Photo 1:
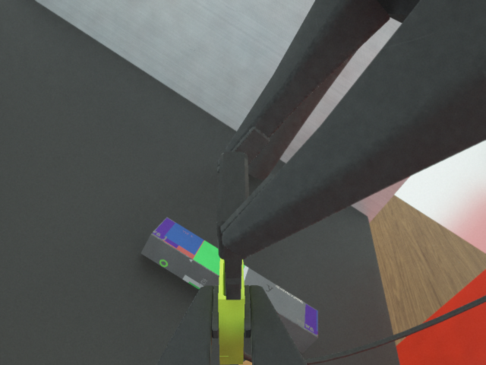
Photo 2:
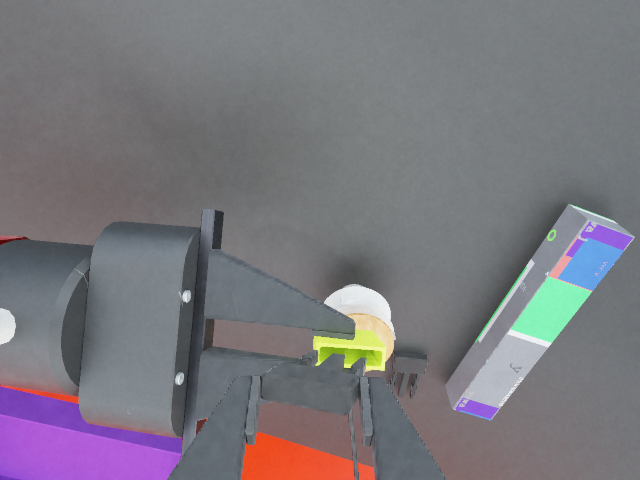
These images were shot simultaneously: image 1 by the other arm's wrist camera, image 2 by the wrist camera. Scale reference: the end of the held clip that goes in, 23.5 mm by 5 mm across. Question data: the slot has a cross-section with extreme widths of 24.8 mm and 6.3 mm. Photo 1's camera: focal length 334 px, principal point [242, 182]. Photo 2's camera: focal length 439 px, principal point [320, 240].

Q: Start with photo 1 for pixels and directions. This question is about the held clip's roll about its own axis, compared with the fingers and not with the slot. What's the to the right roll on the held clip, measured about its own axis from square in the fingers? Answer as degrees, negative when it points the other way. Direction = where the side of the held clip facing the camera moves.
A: -5
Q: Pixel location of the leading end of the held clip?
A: [233, 271]
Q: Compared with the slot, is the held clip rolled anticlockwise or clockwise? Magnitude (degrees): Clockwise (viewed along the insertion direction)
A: clockwise, 1°
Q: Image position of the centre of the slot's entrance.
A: [231, 270]
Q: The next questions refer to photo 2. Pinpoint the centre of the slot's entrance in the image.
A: [350, 356]
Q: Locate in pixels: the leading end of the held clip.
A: [338, 360]
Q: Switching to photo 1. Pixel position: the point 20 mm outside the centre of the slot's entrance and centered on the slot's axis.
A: [231, 226]
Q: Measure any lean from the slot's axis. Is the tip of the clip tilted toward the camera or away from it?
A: away
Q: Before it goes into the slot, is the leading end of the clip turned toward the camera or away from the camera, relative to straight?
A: away
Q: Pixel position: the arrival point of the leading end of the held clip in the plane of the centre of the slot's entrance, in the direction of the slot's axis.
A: [233, 280]
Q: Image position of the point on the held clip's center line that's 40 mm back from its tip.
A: [233, 194]
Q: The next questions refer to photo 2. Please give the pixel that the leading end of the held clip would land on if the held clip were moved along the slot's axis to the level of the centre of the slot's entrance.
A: [338, 357]
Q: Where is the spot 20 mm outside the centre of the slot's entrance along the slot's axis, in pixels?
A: [356, 371]
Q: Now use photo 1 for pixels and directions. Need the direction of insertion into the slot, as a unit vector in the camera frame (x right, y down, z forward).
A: [-0.02, 0.89, 0.46]
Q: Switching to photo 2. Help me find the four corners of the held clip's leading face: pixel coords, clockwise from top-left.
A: [313, 349], [366, 357], [365, 371], [311, 362]
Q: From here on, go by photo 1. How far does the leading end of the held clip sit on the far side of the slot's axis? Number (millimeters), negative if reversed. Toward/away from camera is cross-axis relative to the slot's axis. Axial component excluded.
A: -4.9
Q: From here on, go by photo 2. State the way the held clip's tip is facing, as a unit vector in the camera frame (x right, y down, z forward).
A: [0.27, 0.04, 0.96]
